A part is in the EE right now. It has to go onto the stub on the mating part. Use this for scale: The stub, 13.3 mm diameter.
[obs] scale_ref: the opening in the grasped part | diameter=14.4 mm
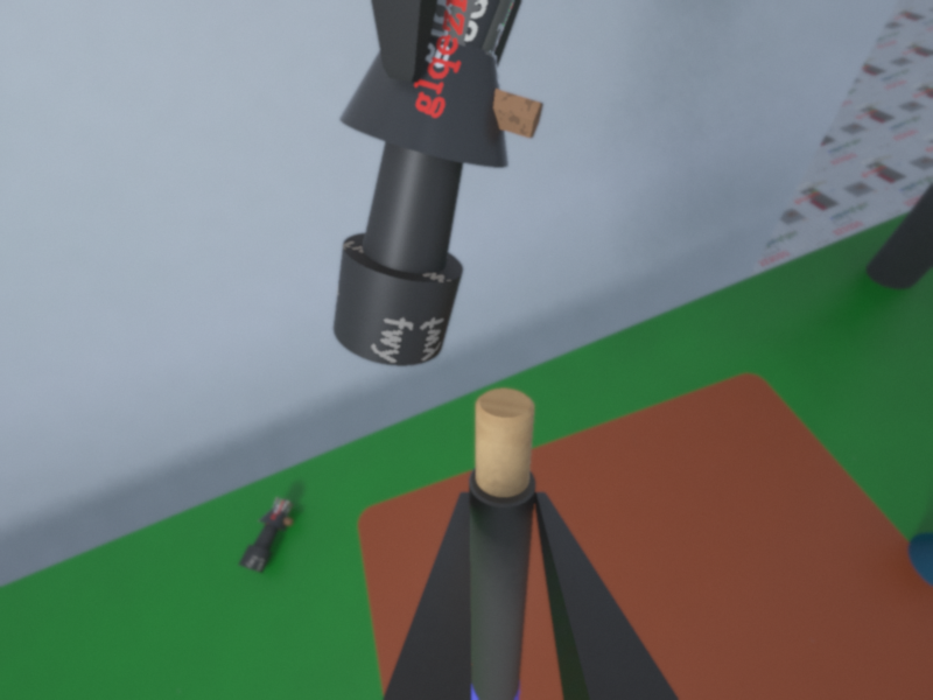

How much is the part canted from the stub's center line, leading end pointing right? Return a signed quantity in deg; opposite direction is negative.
-15.1
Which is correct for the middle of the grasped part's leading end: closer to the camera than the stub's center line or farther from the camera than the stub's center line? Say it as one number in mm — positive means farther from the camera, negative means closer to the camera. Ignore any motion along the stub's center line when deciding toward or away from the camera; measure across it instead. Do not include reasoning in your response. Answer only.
9.5
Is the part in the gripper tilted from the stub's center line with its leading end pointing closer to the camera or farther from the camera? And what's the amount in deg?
Farther, 4.4 deg
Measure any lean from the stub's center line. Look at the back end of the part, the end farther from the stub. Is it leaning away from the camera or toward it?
Toward it
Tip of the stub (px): (504,402)
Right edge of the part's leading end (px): (442,344)
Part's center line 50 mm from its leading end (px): (437,87)
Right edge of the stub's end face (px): (530,401)
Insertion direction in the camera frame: [0.01, 0.88, 0.47]
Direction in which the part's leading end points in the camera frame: [-0.25, 0.83, 0.50]
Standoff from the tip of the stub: 13.4 mm
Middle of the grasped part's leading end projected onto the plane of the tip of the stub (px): (394,384)
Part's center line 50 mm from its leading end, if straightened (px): (362,77)
